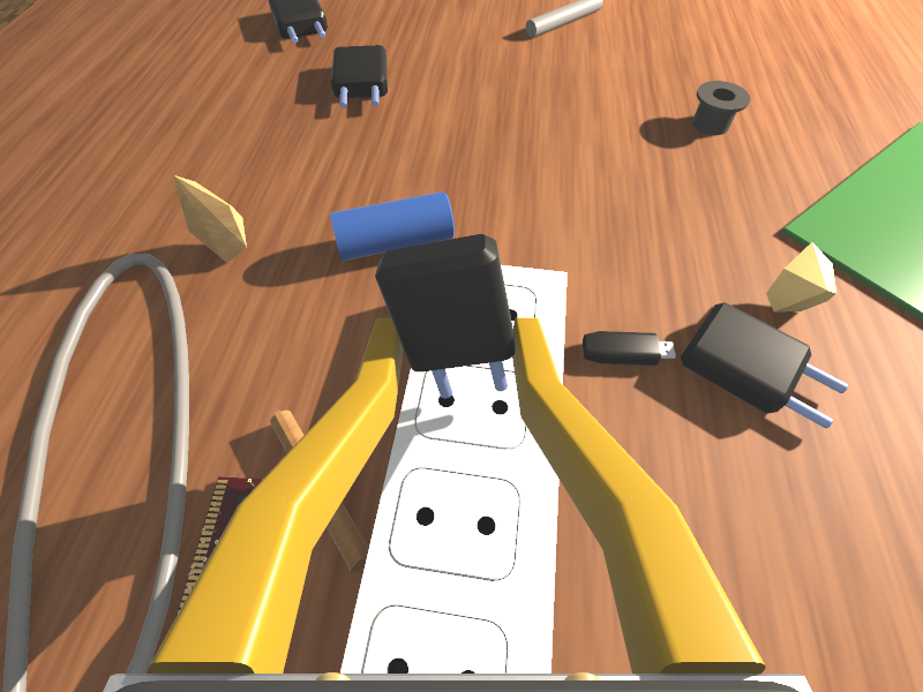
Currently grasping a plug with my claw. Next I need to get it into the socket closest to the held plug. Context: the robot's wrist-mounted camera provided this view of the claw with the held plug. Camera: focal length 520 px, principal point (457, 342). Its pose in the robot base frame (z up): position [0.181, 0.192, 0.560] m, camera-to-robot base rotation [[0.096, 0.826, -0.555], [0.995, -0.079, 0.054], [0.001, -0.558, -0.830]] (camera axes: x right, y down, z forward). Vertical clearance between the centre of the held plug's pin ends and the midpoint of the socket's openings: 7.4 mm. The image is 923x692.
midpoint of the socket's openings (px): (473, 403)
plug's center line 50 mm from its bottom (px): (439, 271)
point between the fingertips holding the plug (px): (457, 336)
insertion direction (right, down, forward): [0.00, 0.56, 0.83]
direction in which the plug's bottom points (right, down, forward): [0.21, 0.73, 0.65]
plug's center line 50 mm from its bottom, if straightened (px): (479, 299)
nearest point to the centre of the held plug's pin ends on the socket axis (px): (473, 393)
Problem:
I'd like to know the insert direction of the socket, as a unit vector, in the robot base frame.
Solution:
[0.00, 0.00, -1.00]
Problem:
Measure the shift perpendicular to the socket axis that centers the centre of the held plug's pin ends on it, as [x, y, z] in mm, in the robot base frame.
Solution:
[1.0, -0.2, 0.0]
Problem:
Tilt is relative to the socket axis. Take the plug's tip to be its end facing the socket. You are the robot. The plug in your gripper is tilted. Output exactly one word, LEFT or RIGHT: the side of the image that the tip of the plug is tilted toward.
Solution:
RIGHT
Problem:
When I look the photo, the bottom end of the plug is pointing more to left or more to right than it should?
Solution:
right
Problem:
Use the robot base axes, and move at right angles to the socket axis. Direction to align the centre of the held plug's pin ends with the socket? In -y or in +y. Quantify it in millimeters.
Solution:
-y, 0.2 mm
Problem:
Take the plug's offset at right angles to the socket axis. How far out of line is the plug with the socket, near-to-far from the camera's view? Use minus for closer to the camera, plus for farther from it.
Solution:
+1.0 mm
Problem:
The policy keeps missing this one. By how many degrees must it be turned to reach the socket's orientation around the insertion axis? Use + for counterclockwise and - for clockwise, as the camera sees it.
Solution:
-8°
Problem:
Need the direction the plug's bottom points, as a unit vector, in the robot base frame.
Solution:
[0.26, 0.19, -0.95]
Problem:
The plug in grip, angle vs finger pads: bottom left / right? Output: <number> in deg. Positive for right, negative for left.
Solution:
12
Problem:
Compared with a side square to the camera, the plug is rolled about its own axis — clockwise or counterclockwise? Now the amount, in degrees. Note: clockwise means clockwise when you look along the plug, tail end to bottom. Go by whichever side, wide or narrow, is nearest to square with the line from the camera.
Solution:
clockwise, 12°
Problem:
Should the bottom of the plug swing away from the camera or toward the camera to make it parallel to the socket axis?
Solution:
away
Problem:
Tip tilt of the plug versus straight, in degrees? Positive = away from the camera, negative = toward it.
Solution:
-13°
